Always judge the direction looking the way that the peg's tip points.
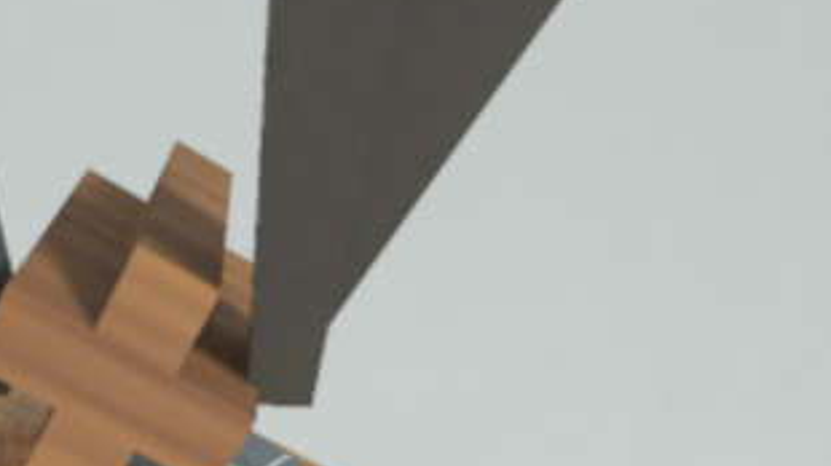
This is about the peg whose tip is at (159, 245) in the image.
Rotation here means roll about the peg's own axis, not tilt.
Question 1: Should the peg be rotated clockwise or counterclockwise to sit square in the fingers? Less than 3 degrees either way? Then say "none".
counterclockwise
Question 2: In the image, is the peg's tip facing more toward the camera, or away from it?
away
